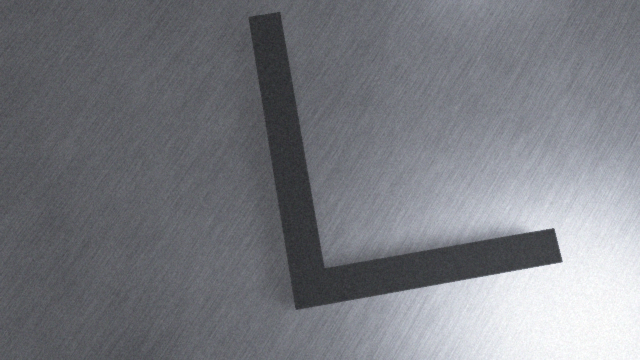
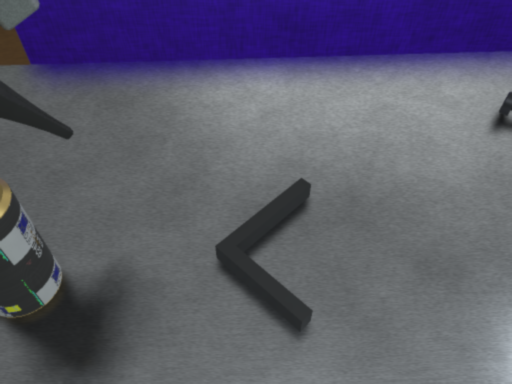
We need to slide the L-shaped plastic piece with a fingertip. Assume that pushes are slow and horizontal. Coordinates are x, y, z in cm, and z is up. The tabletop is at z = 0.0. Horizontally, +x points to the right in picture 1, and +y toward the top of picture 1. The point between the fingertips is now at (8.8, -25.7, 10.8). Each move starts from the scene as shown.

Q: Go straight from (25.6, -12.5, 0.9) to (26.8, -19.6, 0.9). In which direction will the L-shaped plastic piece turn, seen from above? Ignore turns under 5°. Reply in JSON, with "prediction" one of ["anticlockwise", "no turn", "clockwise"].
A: {"prediction": "clockwise"}

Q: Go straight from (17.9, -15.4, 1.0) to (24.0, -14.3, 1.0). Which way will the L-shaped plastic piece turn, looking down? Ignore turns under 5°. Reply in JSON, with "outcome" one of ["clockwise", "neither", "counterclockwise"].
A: {"outcome": "neither"}

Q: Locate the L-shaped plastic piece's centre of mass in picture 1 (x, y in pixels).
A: (351, 203)
